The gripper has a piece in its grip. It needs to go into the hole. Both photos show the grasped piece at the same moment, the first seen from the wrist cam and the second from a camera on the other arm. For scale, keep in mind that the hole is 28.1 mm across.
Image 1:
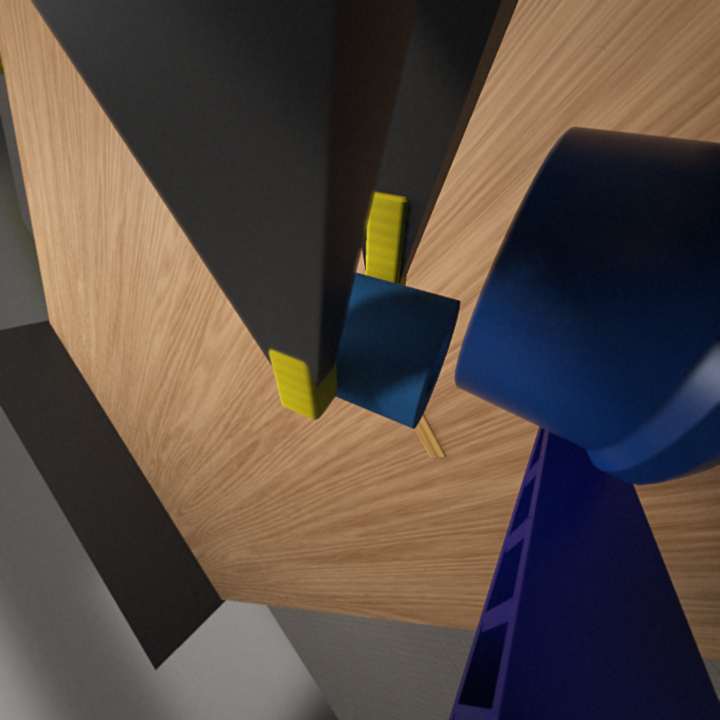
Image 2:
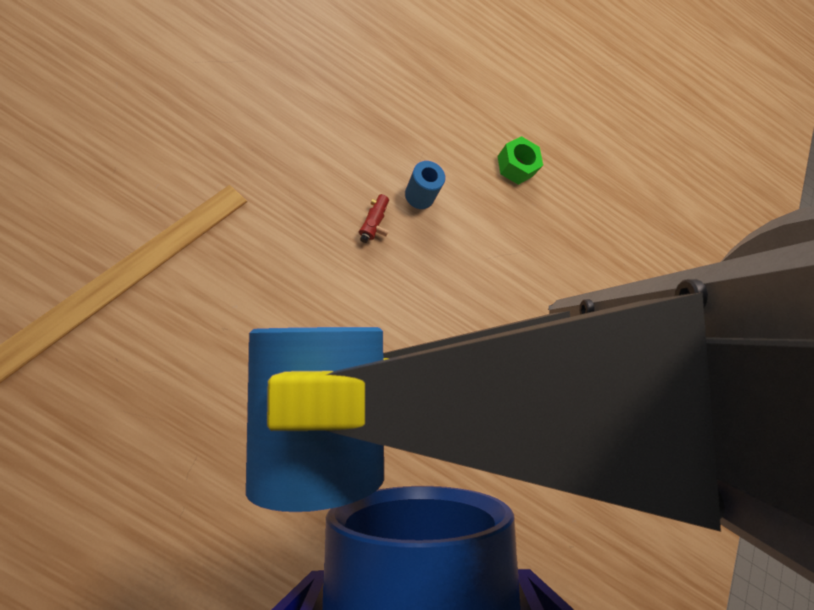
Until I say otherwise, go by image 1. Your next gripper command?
Swing the piece's rear end 5.1° toward the top of the picture and 6.9° further from the camera, pivoting on its leading end. Move the piece 17 mm toward the top of the picture and 8 mm nearer to the camera. Then push it straight in.
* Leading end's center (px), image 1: [437, 366]
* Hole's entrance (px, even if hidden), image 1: [509, 276]
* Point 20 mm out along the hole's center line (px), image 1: [390, 239]
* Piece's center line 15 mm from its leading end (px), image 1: [364, 341]
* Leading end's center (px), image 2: [318, 480]
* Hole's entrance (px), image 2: [419, 507]
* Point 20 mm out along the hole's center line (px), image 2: [418, 400]
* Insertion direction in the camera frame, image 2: [0.01, 0.97, -0.23]
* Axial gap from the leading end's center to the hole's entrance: 6 mm
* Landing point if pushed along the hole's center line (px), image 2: [316, 514]
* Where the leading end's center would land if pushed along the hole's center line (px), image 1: [467, 379]
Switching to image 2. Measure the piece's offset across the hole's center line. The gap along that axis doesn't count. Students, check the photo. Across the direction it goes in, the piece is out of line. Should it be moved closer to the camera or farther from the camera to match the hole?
Farther
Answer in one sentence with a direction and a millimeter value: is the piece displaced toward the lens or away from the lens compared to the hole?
It is displaced 1 mm toward the lens.
